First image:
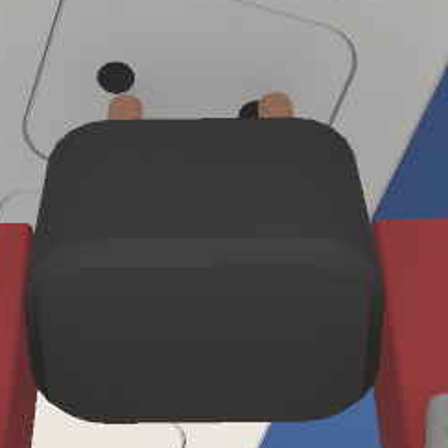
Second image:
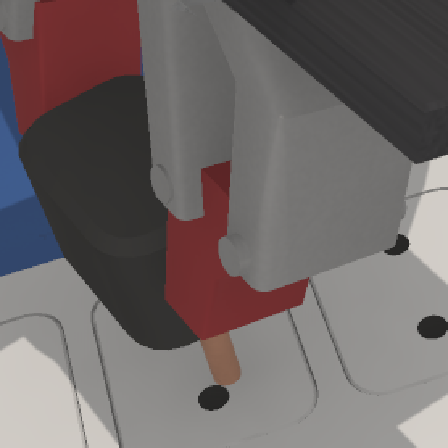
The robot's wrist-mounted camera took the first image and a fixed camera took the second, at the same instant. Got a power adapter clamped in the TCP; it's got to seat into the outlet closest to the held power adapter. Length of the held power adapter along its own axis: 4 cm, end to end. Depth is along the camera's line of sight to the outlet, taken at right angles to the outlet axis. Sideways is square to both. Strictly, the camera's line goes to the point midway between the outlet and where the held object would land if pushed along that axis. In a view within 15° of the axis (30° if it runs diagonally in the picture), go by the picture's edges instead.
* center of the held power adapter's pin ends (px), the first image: (200, 105)
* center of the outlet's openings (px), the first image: (187, 97)
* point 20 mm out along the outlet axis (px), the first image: (186, 197)
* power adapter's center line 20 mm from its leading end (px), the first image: (202, 208)
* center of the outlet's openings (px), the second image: (200, 352)
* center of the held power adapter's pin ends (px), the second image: (196, 339)
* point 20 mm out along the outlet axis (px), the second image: (169, 267)
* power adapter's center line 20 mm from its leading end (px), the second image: (165, 253)
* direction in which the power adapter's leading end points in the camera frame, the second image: [0.11, 0.62, 0.77]
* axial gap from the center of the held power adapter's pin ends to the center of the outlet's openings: 1.1 mm
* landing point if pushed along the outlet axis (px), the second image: (197, 344)
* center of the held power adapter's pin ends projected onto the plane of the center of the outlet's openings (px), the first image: (200, 100)
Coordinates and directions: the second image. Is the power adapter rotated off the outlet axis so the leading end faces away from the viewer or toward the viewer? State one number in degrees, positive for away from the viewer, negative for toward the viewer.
0
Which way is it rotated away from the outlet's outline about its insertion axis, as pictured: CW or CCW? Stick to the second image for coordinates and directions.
CCW
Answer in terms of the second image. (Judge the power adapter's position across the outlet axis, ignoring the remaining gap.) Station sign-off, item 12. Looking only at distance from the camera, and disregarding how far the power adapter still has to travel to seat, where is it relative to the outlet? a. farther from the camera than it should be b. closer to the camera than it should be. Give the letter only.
a
